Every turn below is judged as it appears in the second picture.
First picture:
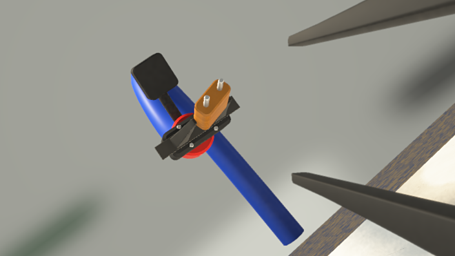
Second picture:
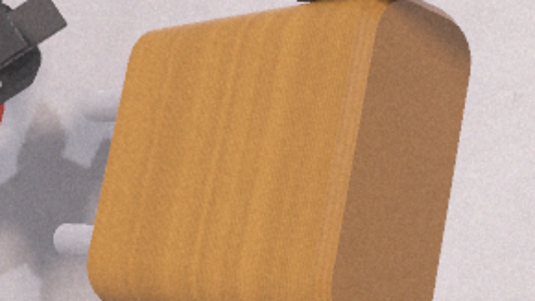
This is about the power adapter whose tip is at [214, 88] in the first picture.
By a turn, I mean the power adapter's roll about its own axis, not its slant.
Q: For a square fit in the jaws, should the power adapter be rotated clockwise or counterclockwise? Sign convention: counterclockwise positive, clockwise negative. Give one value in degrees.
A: 16
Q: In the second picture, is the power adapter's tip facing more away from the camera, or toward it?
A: Away
